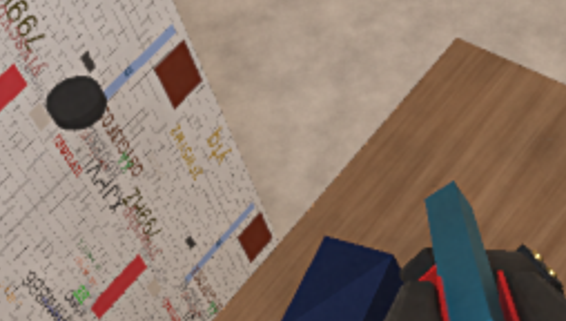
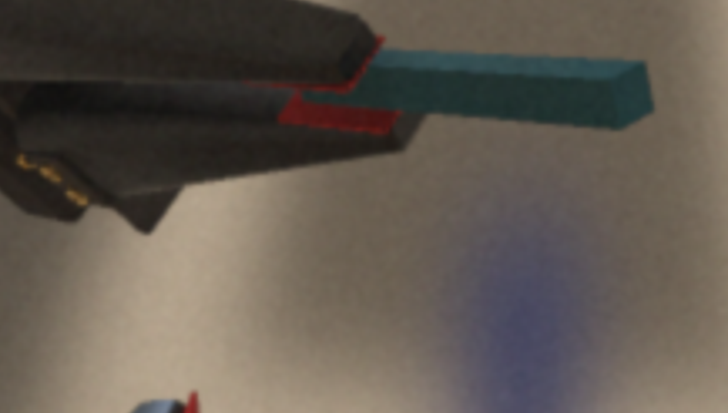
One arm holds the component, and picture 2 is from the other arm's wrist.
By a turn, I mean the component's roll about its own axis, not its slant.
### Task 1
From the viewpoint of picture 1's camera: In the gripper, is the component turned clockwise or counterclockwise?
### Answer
Counterclockwise
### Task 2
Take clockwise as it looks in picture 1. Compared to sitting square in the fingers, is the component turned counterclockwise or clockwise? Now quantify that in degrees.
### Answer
Counterclockwise, 29°
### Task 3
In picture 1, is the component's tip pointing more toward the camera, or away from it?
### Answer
Away
